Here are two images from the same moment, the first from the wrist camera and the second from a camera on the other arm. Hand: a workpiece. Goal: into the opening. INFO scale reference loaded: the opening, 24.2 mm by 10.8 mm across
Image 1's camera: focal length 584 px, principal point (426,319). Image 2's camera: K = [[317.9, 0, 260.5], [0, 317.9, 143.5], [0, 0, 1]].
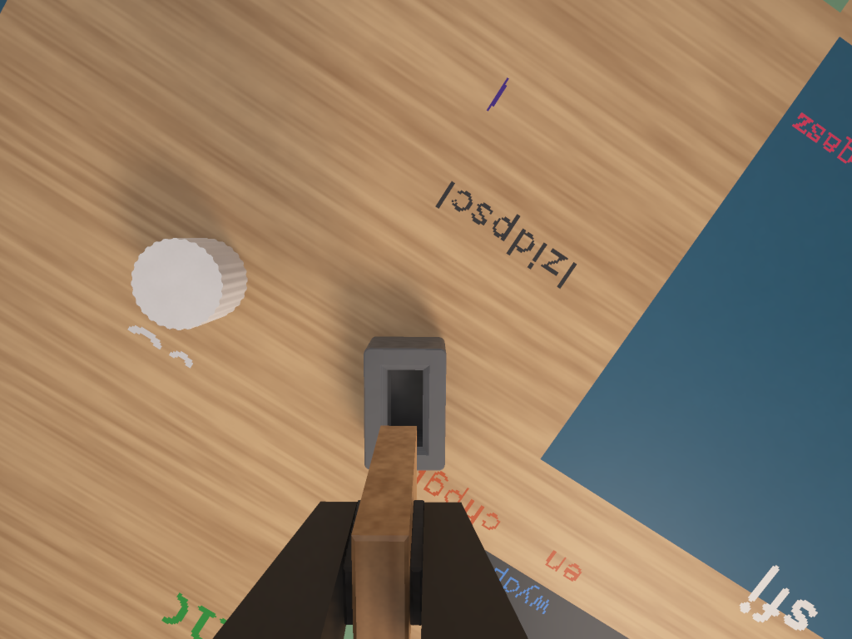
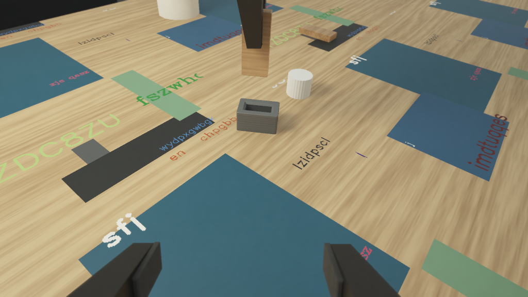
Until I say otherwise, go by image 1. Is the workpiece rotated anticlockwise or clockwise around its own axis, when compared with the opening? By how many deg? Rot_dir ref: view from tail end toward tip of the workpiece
0.4 degrees anticlockwise
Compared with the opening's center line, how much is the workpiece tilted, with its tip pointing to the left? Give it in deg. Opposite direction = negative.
0.0
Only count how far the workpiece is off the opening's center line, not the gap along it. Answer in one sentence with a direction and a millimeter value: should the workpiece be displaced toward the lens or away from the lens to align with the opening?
It should be displaced 4.5 mm toward the lens.
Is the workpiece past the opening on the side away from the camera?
Yes
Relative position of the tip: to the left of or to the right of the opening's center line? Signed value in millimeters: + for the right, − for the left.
+0.7
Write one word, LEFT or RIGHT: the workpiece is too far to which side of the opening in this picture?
RIGHT
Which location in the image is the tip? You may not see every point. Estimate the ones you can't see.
(399,468)
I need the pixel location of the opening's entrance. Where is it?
(404,410)
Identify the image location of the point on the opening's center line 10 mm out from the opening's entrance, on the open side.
(403,420)
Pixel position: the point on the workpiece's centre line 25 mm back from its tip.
(392,516)
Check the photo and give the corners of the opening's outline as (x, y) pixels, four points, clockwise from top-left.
(386,371), (422,371), (422,449), (386,448)
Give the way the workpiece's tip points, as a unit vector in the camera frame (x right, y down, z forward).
[0.01, -0.14, 0.99]
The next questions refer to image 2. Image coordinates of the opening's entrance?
(258,106)
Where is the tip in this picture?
(255,74)
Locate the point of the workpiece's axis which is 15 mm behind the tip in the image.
(255,57)
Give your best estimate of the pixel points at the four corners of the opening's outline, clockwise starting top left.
(246,102), (272,105), (271,111), (244,108)
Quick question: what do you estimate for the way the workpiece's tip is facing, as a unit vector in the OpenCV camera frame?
[-0.05, 0.76, 0.65]
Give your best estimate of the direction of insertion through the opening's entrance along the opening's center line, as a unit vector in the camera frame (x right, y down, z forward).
[-0.05, 0.76, 0.65]
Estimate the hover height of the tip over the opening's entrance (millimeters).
33.6
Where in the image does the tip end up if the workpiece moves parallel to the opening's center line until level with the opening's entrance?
(253,106)
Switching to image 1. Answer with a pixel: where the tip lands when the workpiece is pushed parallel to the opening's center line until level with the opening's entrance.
(405,425)
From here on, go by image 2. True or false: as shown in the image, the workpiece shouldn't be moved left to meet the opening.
True
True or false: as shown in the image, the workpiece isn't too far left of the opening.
False
